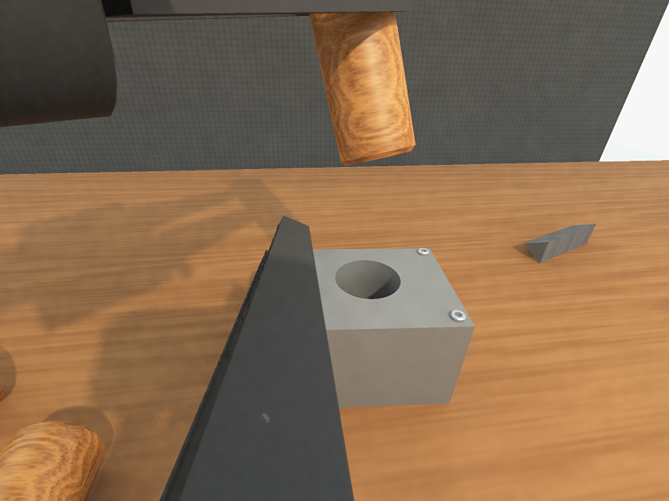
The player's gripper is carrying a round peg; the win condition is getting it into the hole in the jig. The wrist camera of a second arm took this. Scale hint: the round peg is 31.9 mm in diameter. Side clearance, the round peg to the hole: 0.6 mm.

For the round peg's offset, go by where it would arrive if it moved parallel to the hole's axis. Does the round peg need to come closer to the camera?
Yes.
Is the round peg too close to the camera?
No.
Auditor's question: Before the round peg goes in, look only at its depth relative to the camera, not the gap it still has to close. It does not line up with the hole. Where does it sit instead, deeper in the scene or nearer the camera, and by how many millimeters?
Deeper in the scene, 5.0 mm
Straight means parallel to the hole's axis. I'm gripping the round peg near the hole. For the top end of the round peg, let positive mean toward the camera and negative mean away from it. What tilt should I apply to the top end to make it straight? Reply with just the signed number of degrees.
14.2
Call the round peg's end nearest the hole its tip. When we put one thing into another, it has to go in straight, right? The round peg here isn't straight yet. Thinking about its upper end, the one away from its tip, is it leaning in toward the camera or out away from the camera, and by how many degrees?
Out away from the camera, 14.2 degrees.
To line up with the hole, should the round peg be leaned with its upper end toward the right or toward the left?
Its upper end should be leaned toward the right.
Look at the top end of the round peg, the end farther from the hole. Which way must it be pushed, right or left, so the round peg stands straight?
Right
